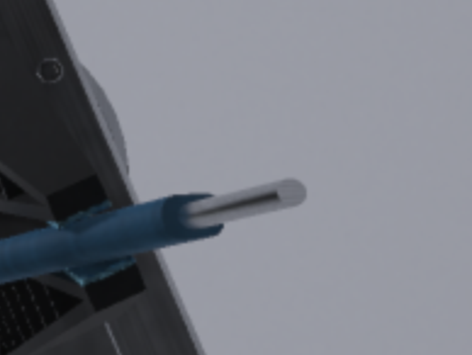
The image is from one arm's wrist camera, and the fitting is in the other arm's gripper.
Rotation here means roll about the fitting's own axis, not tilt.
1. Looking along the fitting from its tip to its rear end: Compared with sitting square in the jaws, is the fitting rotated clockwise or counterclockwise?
Clockwise
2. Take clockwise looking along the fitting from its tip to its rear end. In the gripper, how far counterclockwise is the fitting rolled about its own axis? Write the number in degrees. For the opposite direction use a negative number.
-19
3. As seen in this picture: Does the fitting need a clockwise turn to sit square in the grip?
No
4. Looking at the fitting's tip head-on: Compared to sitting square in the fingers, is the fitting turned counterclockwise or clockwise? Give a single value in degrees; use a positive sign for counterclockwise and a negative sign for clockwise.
-19
